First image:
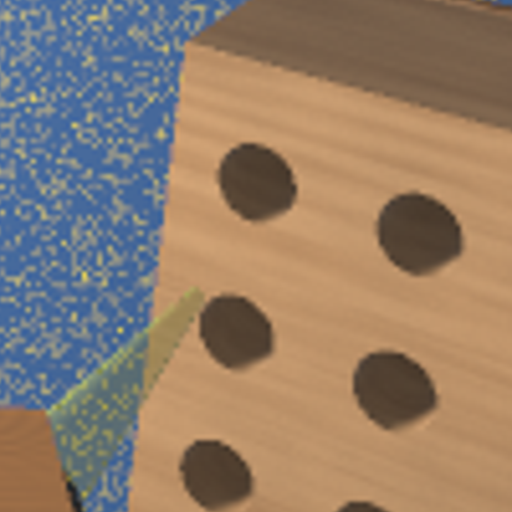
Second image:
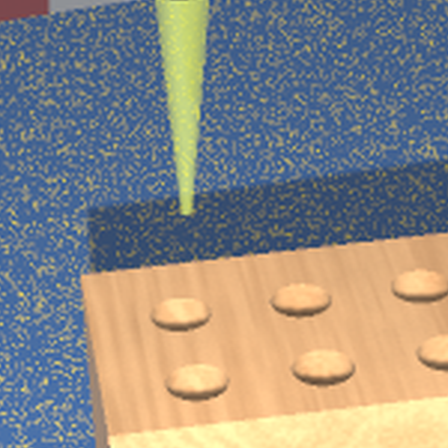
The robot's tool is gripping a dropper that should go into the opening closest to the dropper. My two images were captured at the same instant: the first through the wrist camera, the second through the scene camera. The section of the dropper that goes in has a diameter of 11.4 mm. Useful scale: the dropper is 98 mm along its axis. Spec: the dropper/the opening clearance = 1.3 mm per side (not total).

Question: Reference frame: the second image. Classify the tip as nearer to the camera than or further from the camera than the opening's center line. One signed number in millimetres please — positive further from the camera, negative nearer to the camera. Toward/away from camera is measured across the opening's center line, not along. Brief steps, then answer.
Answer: The second image: tip at (186, 212), opening at (197, 382)
The first image: tip at (198, 294), opening at (256, 183)
Let g be the gap along the axis, d the offset away from the second image's camera, and s the offset to the right in the second image
s ≈ -0.2 mm
In the second image it looks 36.4 mm out along the axis: 0.82 g + 0.57 d = 36.4
In the first image it looks 5.4 mm across the axis (down is positive): 0.89 d + 0.46 s = 5.4
Solving: g = 40.1 mm, d = 6.2 mm
Answer: +6.2
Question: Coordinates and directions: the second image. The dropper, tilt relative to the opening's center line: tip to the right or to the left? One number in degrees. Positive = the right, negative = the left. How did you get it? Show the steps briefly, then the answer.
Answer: Tip at (186, 212)
30 mm back along its center line: (183, 84)
If it were straight, that would be at (179, 86)
The difference has a component of 4.6 px to the right
At about 4.87 px/mm, that's 4.6 / 4.87 = 0.9 mm
Its rear end leans asin(0.9 / 30) = 2° that way, so its tip points to the left
Answer: -2
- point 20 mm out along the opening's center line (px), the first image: (212, 227)
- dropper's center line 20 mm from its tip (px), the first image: (141, 361)
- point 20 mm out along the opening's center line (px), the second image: (193, 306)
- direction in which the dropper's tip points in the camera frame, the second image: [0.05, 0.83, 0.56]
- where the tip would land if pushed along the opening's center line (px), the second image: (195, 367)
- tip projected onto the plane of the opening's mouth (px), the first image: (290, 197)
